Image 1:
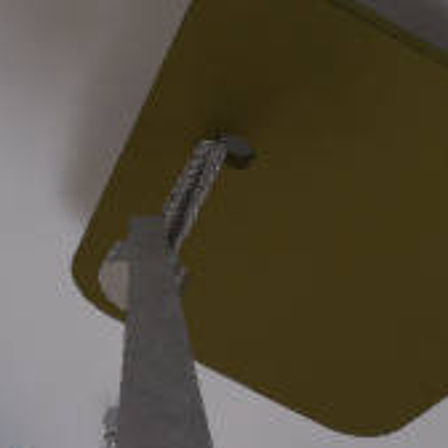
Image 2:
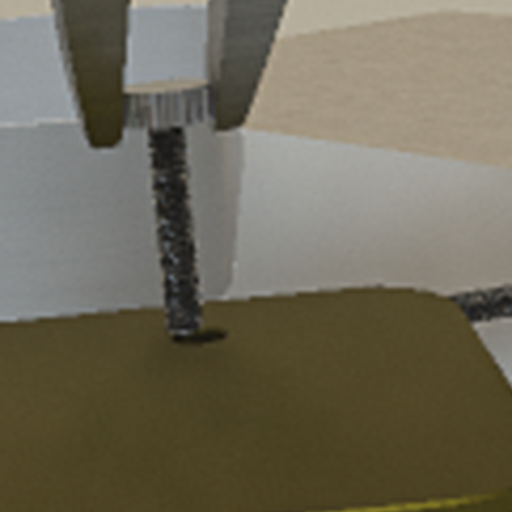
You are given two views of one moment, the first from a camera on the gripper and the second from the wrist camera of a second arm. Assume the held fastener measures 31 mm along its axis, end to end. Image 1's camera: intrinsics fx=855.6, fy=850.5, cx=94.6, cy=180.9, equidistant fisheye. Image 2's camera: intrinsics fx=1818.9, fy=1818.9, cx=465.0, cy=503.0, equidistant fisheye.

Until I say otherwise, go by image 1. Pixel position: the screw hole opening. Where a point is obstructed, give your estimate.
(233, 152)
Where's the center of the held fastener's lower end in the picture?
(212, 150)
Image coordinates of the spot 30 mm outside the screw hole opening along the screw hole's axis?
(169, 292)
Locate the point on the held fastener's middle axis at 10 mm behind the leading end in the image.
(190, 191)
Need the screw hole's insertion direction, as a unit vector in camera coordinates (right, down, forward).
[0.40, -0.66, 0.64]
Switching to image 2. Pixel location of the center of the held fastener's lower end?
(184, 328)
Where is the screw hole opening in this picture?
(199, 335)
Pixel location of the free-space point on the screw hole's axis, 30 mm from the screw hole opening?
(179, 96)
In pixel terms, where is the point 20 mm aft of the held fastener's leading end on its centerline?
(169, 172)
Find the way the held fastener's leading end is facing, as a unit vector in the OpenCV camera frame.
[0.05, 0.93, 0.36]
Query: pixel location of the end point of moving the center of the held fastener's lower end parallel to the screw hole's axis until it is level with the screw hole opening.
(184, 330)
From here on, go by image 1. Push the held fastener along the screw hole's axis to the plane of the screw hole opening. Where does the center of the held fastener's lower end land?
(212, 149)
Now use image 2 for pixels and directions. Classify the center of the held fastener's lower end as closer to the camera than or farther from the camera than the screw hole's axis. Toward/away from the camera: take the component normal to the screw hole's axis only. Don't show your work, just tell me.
farther
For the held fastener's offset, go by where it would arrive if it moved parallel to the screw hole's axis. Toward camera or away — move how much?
3 mm toward the camera.
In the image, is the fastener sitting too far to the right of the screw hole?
No
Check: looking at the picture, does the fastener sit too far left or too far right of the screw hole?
Too far left
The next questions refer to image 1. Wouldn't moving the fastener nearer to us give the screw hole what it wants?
Yes
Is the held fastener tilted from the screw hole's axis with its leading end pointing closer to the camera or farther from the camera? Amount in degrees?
0 degrees
